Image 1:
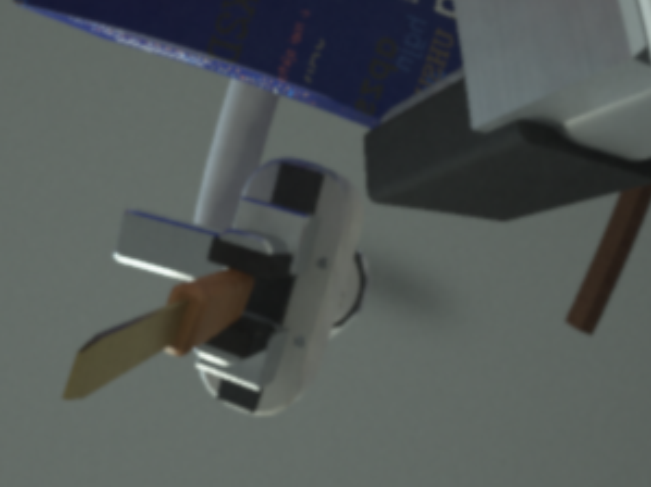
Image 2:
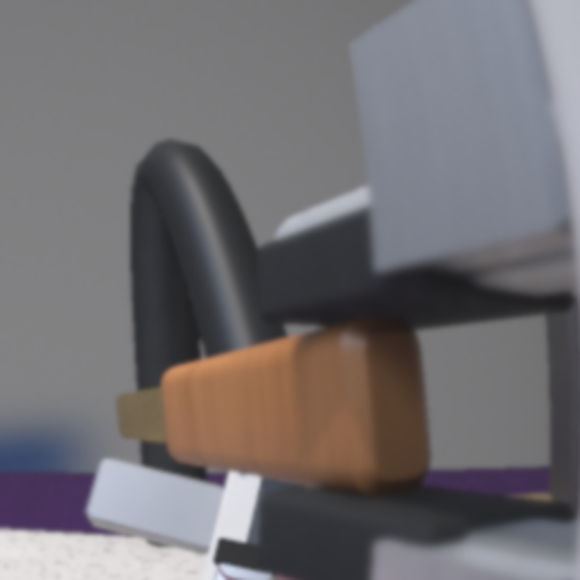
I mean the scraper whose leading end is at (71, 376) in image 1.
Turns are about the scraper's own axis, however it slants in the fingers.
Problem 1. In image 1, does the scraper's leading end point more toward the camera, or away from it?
toward
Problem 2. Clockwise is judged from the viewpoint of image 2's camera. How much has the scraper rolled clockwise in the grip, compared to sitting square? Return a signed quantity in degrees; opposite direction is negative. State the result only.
-6
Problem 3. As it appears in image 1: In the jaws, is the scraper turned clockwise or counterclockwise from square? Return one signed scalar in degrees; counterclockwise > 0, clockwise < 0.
-6
